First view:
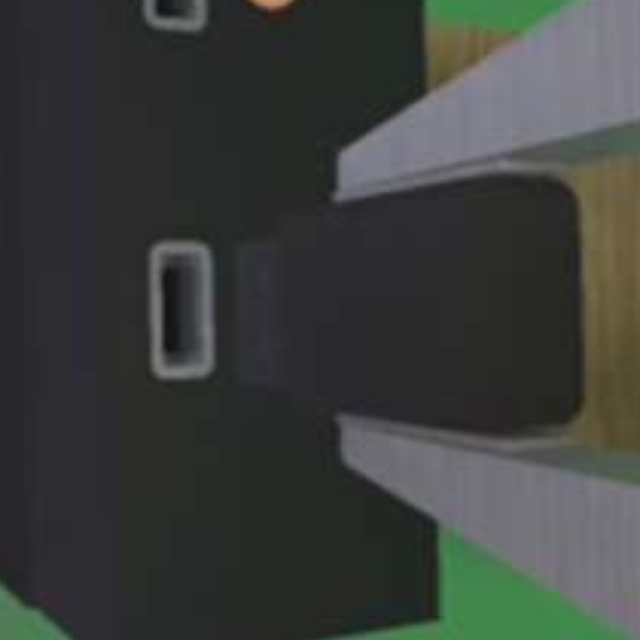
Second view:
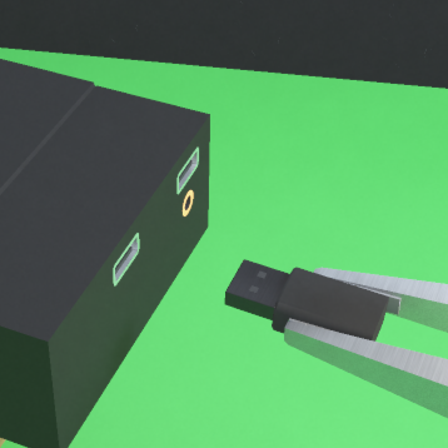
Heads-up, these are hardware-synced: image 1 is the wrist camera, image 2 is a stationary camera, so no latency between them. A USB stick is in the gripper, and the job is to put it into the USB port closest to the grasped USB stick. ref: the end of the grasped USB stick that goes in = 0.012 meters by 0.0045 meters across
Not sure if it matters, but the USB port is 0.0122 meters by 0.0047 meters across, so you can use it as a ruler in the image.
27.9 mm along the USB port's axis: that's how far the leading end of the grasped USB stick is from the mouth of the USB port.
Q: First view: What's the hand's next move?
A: Tilt the USB stick's rear end 2.9° towards the camera, pivoting on its leading end. Shift the USB stick 3.7 mm away from the camera. Then slide it straight in.

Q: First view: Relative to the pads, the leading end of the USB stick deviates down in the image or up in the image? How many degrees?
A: Down, 0.9°
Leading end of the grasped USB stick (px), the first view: (258, 313)
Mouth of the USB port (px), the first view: (181, 310)
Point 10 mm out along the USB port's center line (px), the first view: (217, 309)
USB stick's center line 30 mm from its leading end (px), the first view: (477, 304)
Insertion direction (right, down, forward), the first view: [-0.47, 0.03, 0.88]
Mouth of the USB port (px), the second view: (126, 259)
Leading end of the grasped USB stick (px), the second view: (233, 281)
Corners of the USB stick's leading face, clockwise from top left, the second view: (243, 258), (242, 272), (223, 305), (225, 291)
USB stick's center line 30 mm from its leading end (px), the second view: (358, 322)
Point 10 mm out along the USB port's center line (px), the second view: (164, 270)
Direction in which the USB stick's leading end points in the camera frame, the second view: [-0.92, -0.29, 0.26]
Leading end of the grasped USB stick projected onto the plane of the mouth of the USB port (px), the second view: (125, 248)
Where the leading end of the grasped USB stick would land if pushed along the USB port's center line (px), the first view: (149, 315)

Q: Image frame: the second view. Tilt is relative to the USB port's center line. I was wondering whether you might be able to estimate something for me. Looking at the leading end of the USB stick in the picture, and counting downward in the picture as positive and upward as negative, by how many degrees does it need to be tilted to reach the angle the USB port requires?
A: +1.6°

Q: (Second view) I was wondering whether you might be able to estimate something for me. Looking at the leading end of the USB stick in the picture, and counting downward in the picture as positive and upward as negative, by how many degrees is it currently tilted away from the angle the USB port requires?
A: -1.6°

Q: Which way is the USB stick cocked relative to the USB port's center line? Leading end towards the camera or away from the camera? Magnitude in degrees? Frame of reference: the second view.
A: Towards, 2.5°
